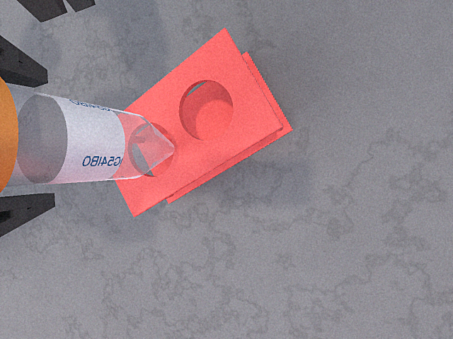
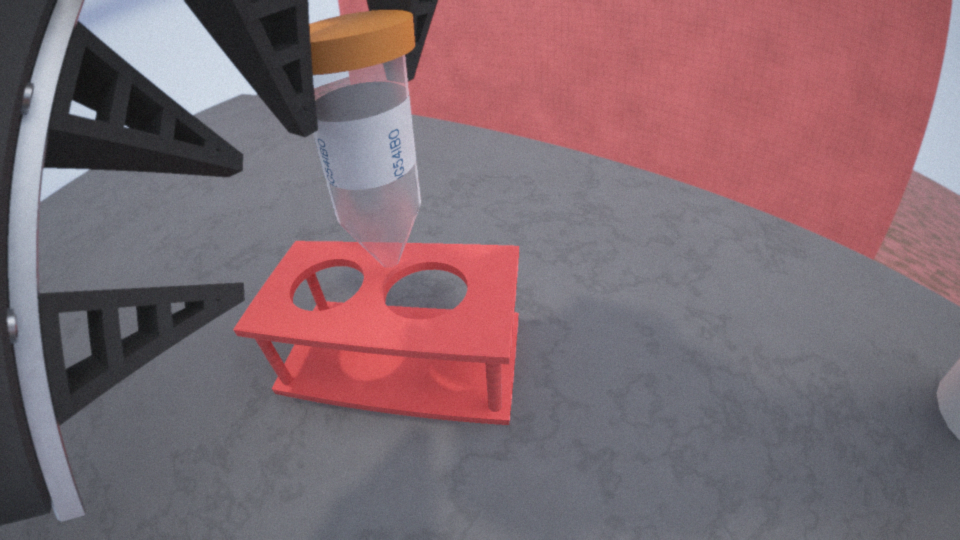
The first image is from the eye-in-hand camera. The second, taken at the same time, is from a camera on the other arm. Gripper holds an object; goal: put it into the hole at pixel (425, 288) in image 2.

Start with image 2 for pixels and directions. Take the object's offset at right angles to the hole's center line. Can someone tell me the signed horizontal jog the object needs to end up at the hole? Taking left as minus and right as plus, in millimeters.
+9.8 mm

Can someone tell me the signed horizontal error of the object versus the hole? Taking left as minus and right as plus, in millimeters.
-9.8 mm

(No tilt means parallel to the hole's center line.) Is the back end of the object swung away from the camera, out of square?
No

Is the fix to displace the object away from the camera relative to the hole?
No

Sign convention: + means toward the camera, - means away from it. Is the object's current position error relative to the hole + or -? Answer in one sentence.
The error is -.
